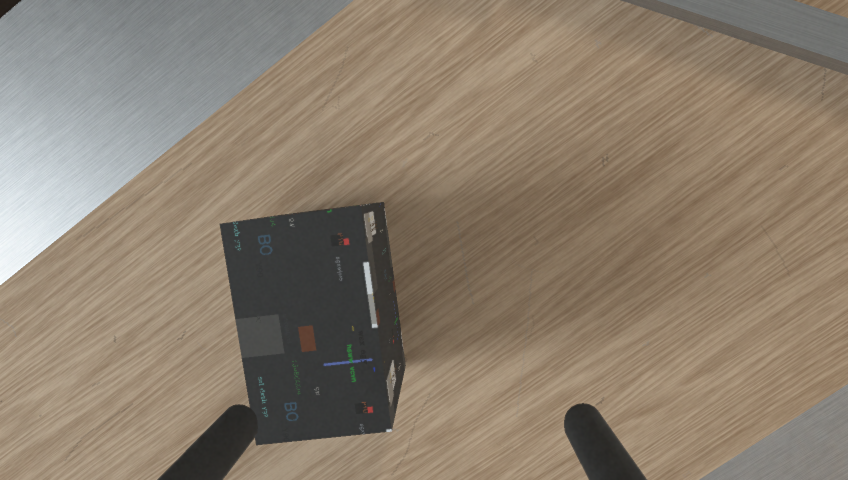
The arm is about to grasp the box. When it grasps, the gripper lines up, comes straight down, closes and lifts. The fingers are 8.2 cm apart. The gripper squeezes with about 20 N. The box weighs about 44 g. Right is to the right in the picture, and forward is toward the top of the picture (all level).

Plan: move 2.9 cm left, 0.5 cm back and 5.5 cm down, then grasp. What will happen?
It's held firmly, and lifts cleanly.

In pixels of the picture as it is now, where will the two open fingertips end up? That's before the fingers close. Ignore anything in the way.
[237, 366] and [450, 364]

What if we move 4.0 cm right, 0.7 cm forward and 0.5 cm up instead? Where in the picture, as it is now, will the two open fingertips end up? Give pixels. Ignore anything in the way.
[405, 410] and [731, 409]

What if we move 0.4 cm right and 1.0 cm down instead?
[284, 406] and [567, 405]
